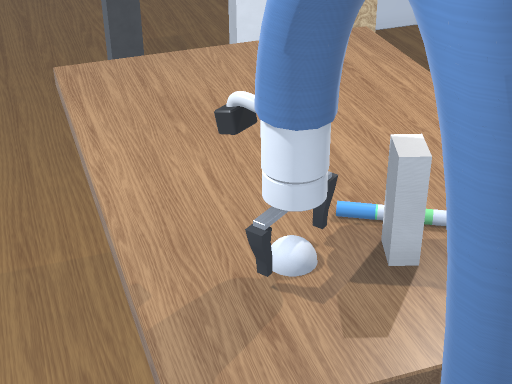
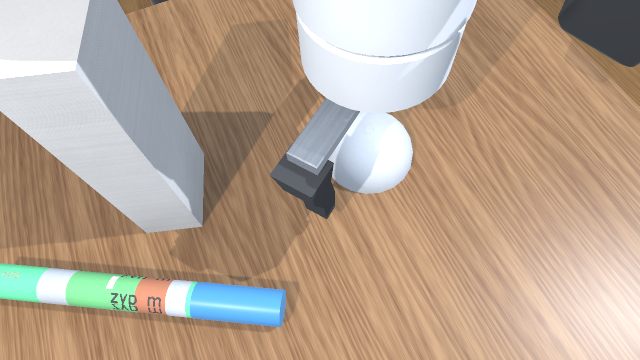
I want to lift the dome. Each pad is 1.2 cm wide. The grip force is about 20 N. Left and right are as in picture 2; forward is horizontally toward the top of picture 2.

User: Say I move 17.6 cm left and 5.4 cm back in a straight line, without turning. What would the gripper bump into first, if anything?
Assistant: The tall block
